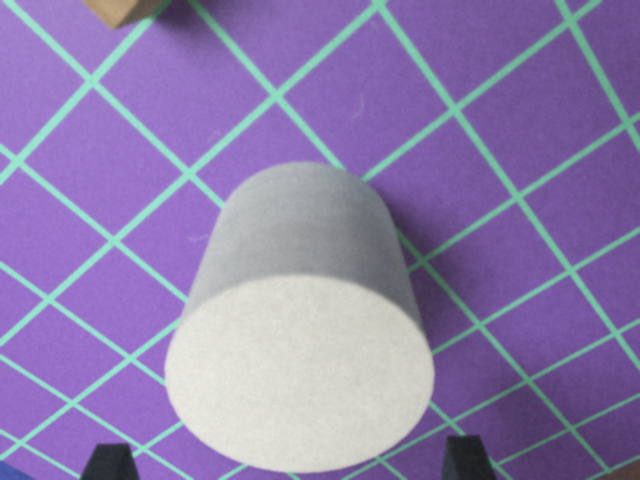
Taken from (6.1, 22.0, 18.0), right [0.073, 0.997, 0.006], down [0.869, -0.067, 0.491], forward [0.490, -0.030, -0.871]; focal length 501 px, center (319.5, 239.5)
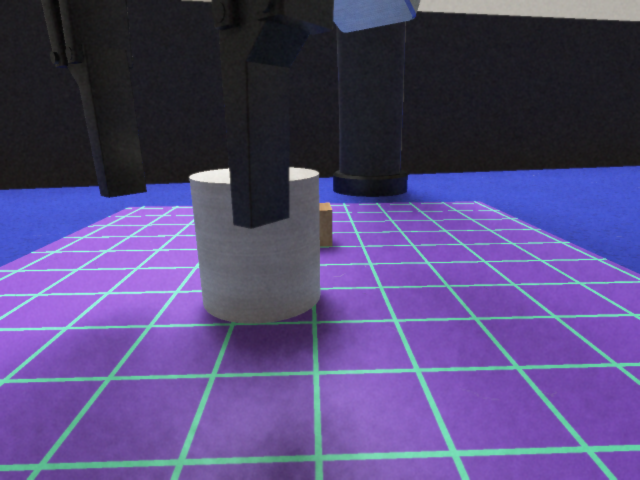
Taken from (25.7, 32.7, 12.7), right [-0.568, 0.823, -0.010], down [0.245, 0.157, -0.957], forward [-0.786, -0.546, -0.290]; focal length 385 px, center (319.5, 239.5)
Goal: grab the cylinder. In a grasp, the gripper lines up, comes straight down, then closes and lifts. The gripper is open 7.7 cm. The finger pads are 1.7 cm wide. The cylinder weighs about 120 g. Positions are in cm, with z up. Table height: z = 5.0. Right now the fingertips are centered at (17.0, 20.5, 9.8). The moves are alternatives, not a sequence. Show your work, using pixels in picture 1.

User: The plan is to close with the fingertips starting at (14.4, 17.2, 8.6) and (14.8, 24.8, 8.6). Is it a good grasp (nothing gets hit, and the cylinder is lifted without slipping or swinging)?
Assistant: Open fingertips: (147, 357) and (458, 350)
Their height above the table: 3.6 cm
Way in: clear.
The fingers overlap it by 2.0 cm from their tips.
Width at the pads: 5.3 cm
Once gripped, the pads press on it about 5° from head-on.
Weight: about 120 g
Center of mass: (303, 303), 1.0 cm horizontally from the middle of where it's gripped
The pads can hold that.
Answer: Yes

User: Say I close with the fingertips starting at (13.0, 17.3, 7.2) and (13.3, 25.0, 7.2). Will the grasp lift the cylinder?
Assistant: Open fingertips: (155, 279) and (454, 270)
Their height above the table: 2.2 cm
Way in: clear.
The fingers overlap it by 3.4 cm from their tips.
Width at the pads: 5.3 cm
Once gripped, the pads press on it head-on.
Weight: about 120 g
Center of mass: (303, 303), 0.5 cm horizontally from the middle of where it's gripped
The pads can hold that.
Answer: Yes

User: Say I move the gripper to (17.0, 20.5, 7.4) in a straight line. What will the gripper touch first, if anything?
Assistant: Path of the gripper's tip: (289, 462) to (293, 388)
Height above the table: 4.8 cm to 2.4 cm
Nothing is in the way.
Answer: Nothing

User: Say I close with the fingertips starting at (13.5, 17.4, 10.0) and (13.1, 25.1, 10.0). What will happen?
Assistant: Open fingertips: (130, 370) and (495, 335)
Their height above the table: 5.0 cm
Way in: clear.
The fingers overlap it by 0.6 cm from their tips.
Width at the pads: 5.3 cm
Once gripped, the pads press on it head-on.
Weight: about 120 g
Center of mass: (303, 303), 0.3 cm horizontally from the middle of where it's gripped
The pads can hold that.
Answer: It's held firmly, and lifts cleanly.

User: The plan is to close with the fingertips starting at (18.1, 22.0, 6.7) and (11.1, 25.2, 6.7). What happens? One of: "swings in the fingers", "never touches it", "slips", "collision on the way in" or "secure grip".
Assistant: Open fingertips: (346, 394) and (464, 180)
Their height above the table: 1.7 cm
Way in: clear.
The fingers overlap it by 4.0 cm from their tips.
They meet a corner or a slope.
That's too steep for friction to hold.
Answer: slips

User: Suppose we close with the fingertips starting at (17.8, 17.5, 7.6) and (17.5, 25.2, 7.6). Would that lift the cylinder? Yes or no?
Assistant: Open fingertips: (197, 420) and (457, 396)
Their height above the table: 2.6 cm
Way in: clear.
Between the pads: nothing. They close 0.5 cm to the side of it.
Answer: No
